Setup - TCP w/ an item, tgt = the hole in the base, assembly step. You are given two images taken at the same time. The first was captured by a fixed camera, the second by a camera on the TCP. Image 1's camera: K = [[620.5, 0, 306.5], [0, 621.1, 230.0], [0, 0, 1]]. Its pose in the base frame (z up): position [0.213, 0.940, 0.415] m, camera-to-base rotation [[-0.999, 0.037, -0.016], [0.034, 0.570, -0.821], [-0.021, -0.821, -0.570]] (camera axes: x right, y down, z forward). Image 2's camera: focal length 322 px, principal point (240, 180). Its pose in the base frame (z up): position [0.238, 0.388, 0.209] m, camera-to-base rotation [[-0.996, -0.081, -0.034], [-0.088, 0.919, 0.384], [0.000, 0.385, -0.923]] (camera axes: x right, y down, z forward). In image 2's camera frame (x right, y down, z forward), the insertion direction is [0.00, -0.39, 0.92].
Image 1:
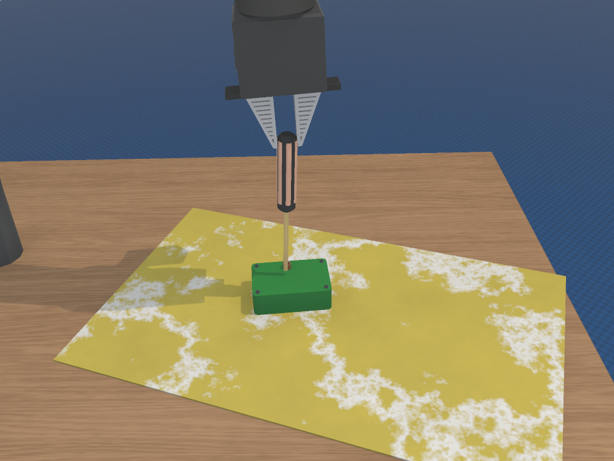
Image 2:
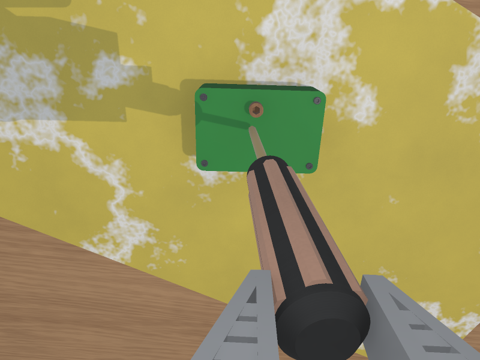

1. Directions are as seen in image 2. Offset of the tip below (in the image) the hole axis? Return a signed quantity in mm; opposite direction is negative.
11.5
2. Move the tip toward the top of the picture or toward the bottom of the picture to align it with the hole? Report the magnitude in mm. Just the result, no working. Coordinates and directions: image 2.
11.5 mm up
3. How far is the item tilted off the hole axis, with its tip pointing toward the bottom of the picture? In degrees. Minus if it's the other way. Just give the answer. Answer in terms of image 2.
0
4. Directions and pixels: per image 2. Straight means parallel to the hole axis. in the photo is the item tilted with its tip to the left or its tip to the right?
left
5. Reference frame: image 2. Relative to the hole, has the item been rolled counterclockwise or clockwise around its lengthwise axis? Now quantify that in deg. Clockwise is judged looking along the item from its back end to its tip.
Unclear from this view: probably between 8° clockwise and 22° counterclockwise. A closer look or another angle would help.
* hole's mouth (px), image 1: (286, 263)
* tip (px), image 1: (285, 270)
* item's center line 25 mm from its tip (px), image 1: (285, 250)
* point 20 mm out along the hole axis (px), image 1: (286, 248)
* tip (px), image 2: (252, 129)
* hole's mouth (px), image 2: (256, 110)
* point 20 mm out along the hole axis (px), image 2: (257, 117)
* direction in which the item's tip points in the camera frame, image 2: [-0.05, -0.38, 0.92]
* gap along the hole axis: 0.2 mm
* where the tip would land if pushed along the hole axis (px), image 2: (252, 129)
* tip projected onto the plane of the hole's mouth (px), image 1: (285, 270)
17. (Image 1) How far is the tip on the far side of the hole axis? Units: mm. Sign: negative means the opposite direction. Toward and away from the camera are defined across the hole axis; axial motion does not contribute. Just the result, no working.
-11.6
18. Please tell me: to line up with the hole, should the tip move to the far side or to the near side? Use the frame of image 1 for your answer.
far side
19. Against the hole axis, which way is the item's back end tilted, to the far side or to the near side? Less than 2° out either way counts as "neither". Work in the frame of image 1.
neither
